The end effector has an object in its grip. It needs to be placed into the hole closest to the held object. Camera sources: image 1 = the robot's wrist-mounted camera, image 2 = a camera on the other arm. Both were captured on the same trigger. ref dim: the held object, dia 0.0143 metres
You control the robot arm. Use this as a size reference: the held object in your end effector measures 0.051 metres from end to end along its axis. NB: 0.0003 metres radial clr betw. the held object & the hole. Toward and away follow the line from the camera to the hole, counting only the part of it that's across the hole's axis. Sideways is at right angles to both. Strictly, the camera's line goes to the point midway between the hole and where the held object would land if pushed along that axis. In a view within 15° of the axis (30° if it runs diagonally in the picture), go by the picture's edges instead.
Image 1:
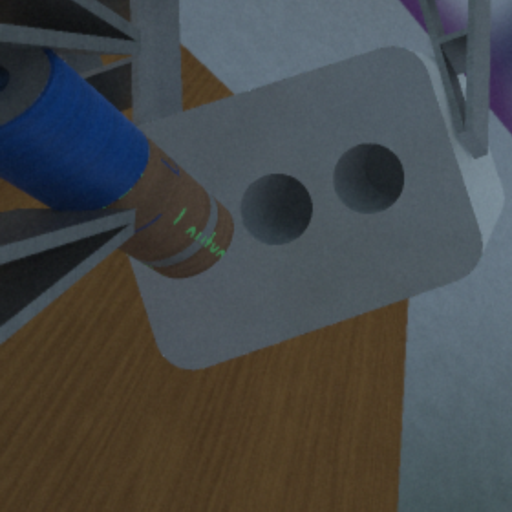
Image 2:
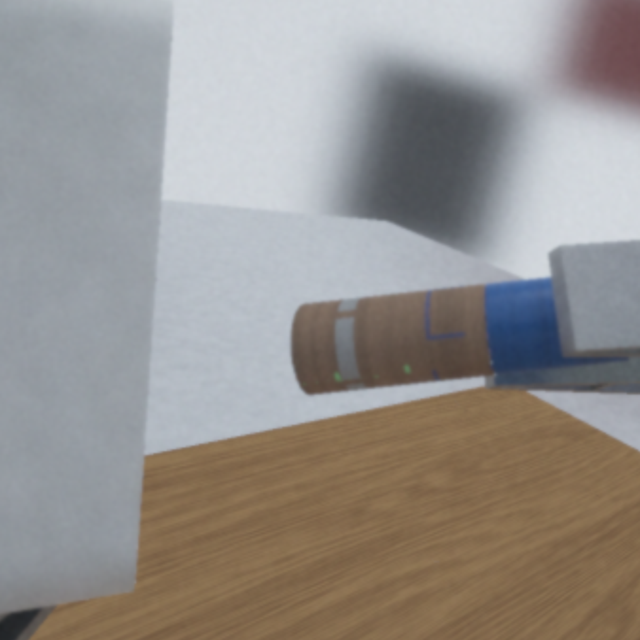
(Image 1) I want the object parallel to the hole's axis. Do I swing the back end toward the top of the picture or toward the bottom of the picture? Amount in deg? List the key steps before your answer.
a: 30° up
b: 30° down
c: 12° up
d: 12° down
Tip at [192, 238]
30 mm back along its center line: [91, 163]
If it were straight, that would be at [70, 287]
The difference has a component of 110.4 px toward the top of the picture
At about 7.38 px/mm, that's 110.4 / 7.38 = 15.0 mm
Its back end leans asin(15.0 / 30) = 30° that way, so its tip points toward the bottom of the picture
=> b
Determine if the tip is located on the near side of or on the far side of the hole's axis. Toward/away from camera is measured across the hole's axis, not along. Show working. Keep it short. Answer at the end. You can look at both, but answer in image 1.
Image 1: tip at [192, 238], hole at [276, 209]
Image 2: tip at [305, 349], hole at [148, 310]
Let g be the gap along the axis, d the offset away from image 1's camera, and s the offset downward in image 1
s ≈ -0.8 mm
In image 1 it looks 14.0 mm out along the axis: 0.4 g + 0.92 d + 0.01 s = 14.0
In image 2 it looks 21.9 mm out along the axis: 1.0 g - 0.02 s = 21.9
Solving: g = 21.9 mm, d = 5.7 mm
=> far side
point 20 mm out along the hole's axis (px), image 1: [230, 228]
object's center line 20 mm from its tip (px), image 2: [432, 335]
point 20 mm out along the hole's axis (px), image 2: [295, 311]
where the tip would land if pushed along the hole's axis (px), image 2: [145, 352]
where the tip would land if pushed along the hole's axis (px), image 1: [248, 216]
